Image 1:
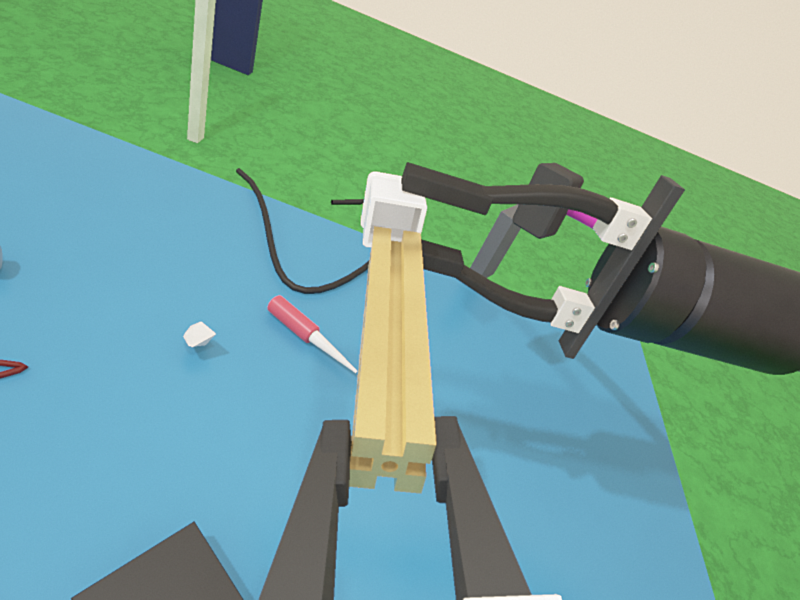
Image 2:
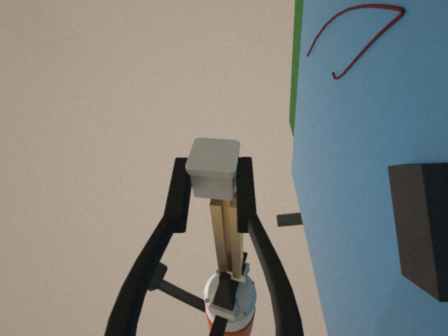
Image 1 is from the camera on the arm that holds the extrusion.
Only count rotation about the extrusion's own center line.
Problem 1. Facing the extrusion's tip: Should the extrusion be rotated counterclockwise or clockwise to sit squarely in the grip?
Clockwise
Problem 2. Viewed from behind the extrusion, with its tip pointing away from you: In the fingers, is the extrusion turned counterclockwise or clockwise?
Clockwise
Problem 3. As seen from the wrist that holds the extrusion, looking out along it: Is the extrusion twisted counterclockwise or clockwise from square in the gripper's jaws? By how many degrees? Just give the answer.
9° clockwise
